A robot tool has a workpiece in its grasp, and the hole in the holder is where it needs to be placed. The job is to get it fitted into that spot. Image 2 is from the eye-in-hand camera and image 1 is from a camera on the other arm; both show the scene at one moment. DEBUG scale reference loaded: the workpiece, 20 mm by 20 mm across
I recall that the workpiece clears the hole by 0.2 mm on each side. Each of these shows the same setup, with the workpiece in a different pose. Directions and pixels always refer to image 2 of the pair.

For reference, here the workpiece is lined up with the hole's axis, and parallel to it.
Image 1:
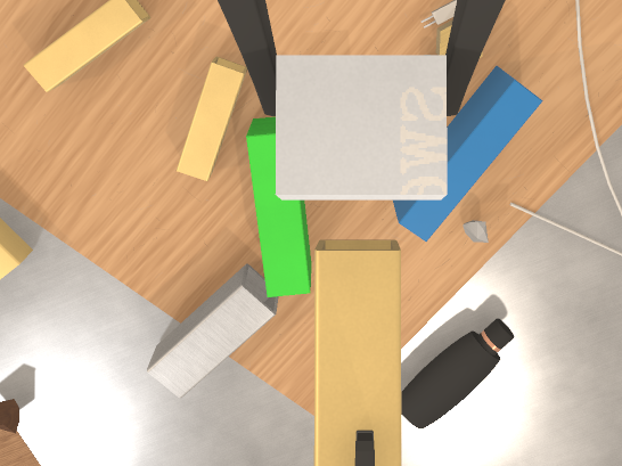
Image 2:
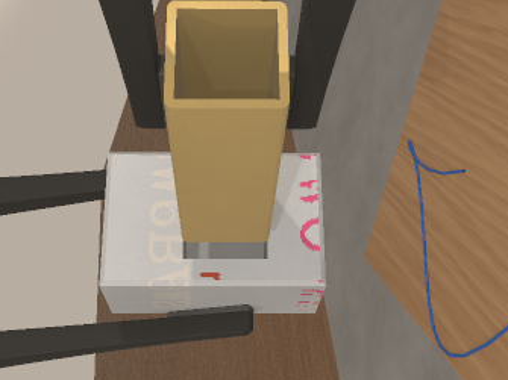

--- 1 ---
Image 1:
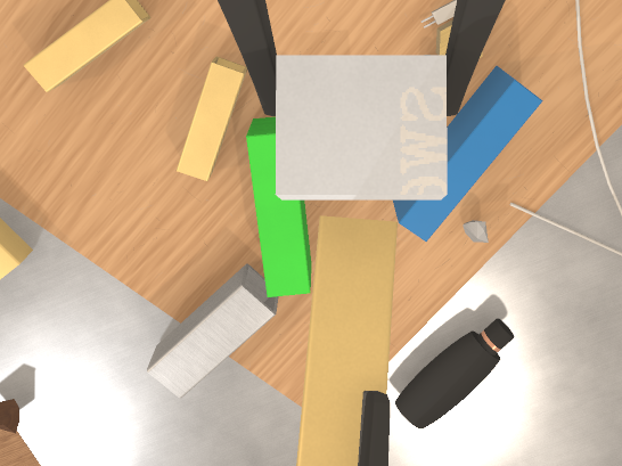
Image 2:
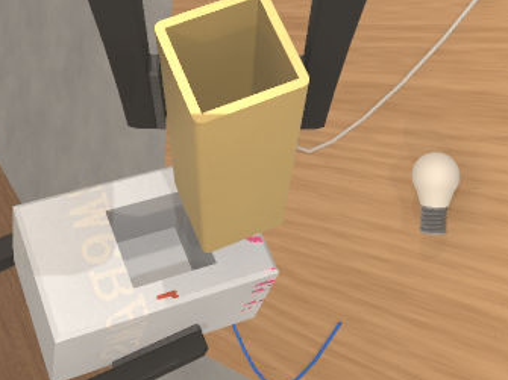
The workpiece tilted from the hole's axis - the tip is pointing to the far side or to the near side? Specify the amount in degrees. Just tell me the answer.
11° to the far side
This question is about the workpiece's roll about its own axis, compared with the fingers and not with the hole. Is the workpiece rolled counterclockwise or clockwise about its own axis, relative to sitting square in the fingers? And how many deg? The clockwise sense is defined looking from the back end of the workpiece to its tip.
22° counterclockwise
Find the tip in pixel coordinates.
[228, 200]
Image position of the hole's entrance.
[160, 237]
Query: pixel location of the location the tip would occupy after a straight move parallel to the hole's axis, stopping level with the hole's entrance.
[221, 219]
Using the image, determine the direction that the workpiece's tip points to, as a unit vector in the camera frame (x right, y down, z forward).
[-0.03, 0.43, 0.90]
